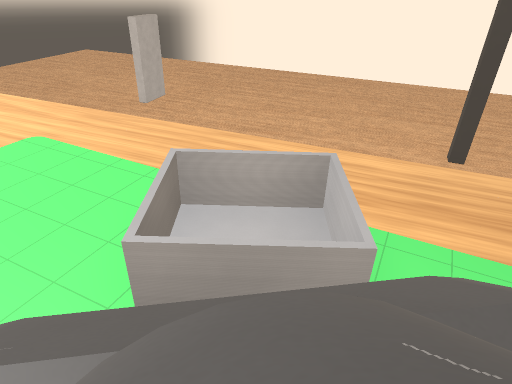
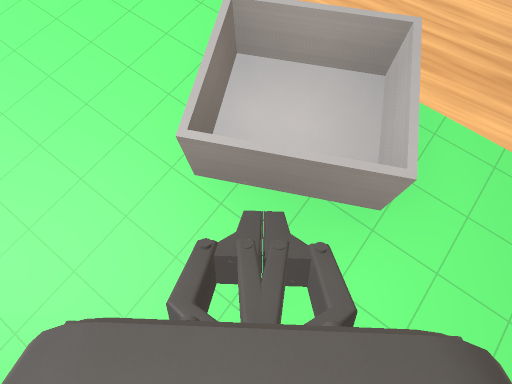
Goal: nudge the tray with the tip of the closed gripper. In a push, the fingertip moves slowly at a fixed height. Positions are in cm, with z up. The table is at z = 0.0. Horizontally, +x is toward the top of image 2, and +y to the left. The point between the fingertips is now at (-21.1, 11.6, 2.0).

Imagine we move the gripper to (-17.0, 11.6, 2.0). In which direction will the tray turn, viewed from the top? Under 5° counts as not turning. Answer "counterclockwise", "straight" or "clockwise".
clockwise
